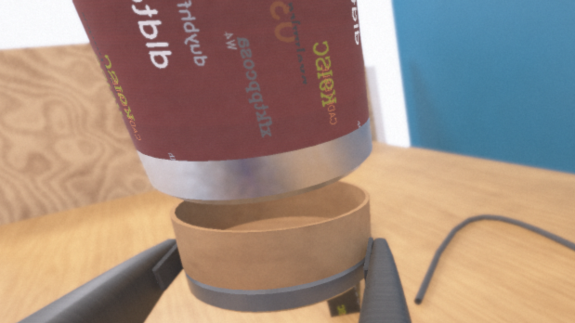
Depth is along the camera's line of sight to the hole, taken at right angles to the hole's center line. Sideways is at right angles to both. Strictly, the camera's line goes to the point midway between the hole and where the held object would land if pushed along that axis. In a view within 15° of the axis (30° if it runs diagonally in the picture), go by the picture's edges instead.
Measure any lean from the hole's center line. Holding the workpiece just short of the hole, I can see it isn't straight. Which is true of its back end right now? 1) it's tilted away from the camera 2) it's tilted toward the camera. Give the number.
2
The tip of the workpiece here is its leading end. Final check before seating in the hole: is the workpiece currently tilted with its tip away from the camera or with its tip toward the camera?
It is tilted with its tip 8° away from the camera.
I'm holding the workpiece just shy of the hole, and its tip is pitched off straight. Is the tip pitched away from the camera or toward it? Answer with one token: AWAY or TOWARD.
AWAY
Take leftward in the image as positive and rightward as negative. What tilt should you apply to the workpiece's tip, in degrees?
6°
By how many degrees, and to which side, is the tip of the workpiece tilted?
6° to the right
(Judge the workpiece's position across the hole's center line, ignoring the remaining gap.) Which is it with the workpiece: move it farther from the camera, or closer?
Move it farther from the camera, 16.8 mm.
